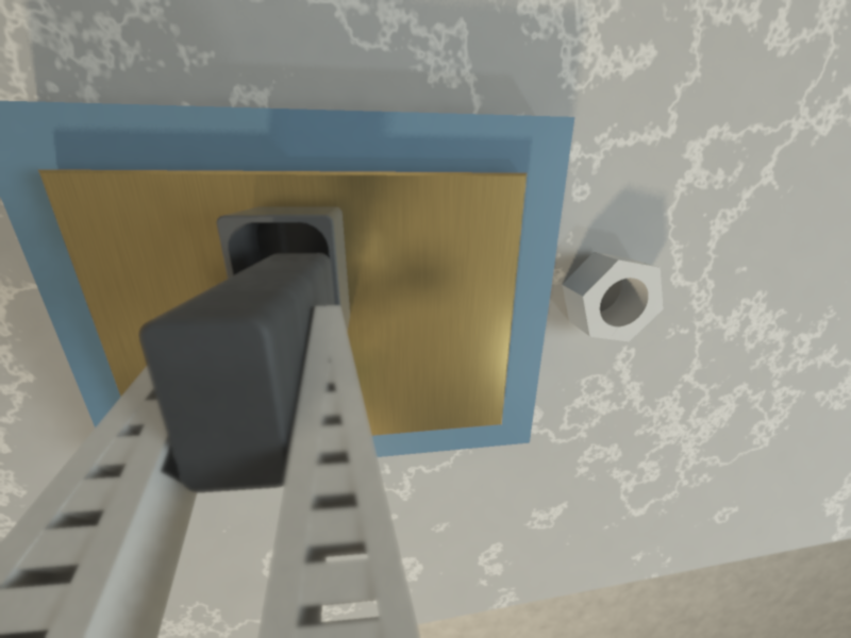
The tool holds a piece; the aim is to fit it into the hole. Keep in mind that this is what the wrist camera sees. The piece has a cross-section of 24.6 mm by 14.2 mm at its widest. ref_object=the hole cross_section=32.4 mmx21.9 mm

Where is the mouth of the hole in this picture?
(285, 292)

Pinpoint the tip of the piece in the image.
(305, 304)

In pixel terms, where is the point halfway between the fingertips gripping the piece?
(275, 323)

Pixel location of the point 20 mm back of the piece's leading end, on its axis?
(280, 336)

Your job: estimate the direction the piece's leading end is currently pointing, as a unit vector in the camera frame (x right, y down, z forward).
[-0.09, -0.34, 0.94]

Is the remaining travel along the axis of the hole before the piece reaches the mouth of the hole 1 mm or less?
Yes

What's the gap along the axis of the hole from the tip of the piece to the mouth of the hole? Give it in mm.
0.8 mm

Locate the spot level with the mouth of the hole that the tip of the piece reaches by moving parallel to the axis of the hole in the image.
(305, 303)

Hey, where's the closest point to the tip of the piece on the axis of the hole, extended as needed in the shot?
(284, 293)

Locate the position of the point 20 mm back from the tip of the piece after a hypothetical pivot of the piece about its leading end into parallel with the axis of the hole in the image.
(286, 339)

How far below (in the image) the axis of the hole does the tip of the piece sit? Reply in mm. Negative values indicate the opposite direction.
3.0

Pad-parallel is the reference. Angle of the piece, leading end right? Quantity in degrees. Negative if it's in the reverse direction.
0

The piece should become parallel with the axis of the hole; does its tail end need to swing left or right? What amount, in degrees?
3° right

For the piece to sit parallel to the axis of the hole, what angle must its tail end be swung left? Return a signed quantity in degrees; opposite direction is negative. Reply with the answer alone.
-3

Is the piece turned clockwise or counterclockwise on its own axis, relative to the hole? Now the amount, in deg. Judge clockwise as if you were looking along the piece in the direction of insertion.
0°

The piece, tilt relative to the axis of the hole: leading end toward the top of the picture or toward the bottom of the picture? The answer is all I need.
Down
